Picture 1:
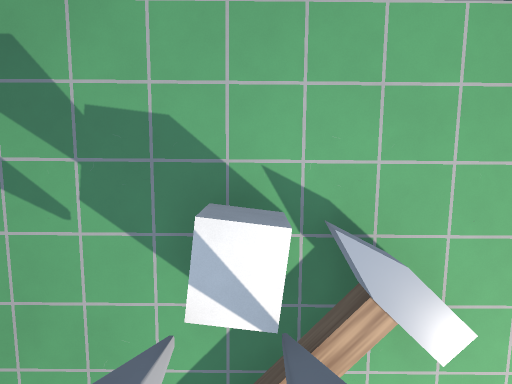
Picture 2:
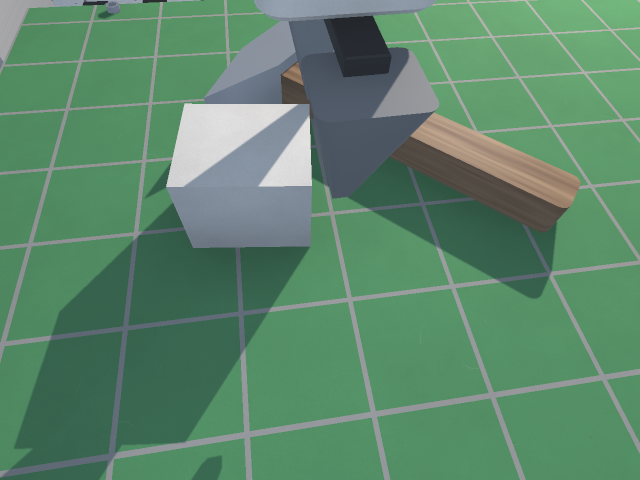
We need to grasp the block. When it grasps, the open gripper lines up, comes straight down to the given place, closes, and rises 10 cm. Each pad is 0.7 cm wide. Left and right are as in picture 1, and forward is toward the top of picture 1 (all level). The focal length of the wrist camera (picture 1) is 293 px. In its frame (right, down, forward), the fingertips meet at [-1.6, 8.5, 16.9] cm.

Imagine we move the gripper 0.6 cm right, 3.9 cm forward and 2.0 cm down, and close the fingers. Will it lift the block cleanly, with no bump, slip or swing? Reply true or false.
true

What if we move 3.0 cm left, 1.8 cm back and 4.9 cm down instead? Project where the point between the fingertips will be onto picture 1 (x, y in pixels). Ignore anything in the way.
[195, 322]

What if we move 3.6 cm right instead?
[290, 339]

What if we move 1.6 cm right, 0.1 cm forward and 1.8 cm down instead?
[256, 321]

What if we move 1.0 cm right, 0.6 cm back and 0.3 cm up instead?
[245, 353]

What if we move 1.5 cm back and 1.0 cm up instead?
[226, 375]

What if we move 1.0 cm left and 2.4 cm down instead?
[216, 316]

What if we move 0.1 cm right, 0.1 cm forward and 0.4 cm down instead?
[230, 333]
